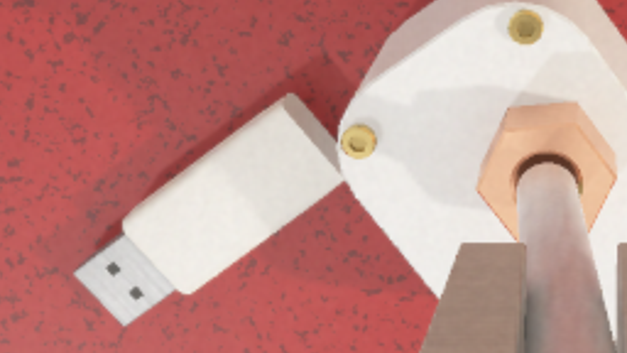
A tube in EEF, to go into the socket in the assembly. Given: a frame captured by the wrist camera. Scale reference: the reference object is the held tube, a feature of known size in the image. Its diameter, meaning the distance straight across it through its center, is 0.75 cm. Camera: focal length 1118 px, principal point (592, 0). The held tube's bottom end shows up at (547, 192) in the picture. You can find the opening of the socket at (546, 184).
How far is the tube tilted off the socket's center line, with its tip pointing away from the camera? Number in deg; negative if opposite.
+7

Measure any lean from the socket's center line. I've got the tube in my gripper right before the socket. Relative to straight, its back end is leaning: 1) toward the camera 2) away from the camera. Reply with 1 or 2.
1

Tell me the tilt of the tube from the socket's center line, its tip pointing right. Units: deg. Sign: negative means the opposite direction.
-4
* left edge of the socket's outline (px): (514, 183)
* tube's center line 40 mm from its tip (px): (567, 330)
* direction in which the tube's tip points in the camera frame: [-0.08, -0.13, 0.99]
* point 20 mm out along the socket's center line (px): (541, 259)
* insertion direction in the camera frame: [-0.02, -0.24, 0.97]
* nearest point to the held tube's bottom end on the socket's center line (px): (546, 191)
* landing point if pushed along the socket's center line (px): (547, 185)
